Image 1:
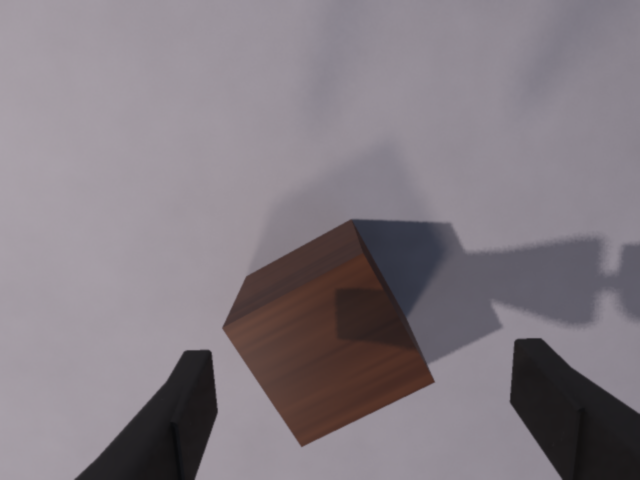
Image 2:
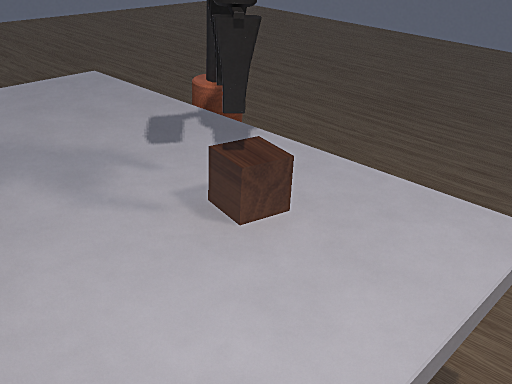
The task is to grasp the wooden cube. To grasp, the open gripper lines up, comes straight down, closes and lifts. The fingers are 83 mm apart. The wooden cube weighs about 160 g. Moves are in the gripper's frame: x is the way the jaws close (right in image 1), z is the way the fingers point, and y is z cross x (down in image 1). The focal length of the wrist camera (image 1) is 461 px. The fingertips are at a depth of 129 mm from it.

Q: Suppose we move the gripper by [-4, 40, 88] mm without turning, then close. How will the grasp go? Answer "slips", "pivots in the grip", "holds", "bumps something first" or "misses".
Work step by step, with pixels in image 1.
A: Open fingertips: [254, 356] and [424, 350]
Their height above the table: 30 mm
Way in: clear.
The fingers overlap it by 34 mm from their tips.
Width at the pads: 74 mm
Once gripped, the pads press on it about 15° from head-on.
Weight: about 160 g
Center of mass: [328, 322], 19 mm horizontally from the middle of where it's gripped
The pads can hold that.
Answer: holds

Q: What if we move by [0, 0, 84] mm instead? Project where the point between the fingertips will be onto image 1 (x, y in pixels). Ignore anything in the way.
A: [345, 278]

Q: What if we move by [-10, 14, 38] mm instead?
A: [327, 356]

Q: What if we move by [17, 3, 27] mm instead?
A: [404, 338]
